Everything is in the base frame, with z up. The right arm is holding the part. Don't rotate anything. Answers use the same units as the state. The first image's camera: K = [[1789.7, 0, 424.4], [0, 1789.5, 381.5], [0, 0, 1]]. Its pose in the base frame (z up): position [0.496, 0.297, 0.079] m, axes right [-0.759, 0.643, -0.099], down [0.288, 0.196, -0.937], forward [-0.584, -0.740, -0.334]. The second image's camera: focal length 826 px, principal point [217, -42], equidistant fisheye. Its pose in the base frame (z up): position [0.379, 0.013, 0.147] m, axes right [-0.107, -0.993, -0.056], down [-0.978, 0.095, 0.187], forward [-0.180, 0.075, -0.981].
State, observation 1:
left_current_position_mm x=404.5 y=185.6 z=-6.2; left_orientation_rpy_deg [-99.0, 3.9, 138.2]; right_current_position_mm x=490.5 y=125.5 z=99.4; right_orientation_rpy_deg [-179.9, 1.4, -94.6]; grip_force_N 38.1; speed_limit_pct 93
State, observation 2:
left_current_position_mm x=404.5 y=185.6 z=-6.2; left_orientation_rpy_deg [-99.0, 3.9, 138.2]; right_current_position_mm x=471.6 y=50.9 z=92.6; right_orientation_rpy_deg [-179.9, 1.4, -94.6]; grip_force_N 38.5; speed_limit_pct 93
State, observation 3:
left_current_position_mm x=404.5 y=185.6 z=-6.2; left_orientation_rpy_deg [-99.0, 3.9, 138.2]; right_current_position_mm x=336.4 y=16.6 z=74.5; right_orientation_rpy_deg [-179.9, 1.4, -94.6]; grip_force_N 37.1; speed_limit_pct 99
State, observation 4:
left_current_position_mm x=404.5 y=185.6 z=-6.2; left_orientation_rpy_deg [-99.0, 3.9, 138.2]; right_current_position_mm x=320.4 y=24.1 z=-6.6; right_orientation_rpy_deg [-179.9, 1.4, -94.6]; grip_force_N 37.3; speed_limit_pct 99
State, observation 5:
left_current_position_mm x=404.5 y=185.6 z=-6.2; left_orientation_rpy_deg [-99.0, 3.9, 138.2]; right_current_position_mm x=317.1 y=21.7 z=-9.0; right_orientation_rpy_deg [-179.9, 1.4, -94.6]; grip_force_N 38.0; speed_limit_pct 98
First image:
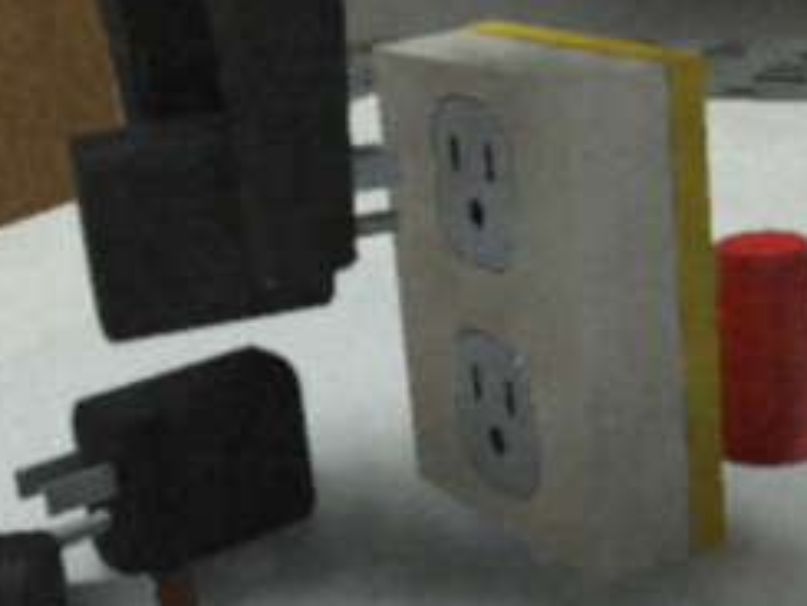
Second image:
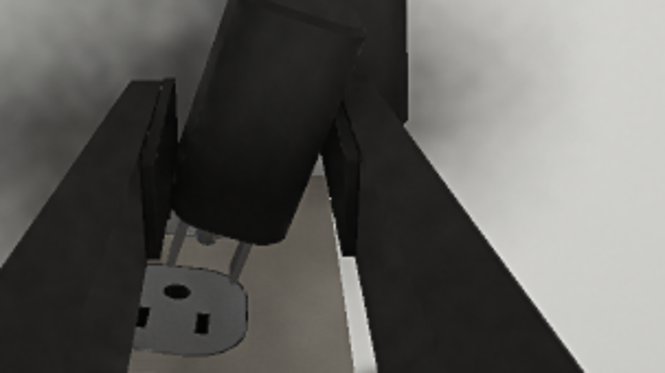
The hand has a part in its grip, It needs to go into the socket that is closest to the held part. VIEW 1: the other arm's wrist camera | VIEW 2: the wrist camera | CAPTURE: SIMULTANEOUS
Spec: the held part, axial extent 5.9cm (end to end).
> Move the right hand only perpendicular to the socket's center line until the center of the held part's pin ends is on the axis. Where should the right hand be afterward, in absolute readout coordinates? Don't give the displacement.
x=318.1 y=26.7 z=-10.0

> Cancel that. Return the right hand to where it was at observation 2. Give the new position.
x=471.6 y=50.9 z=92.6
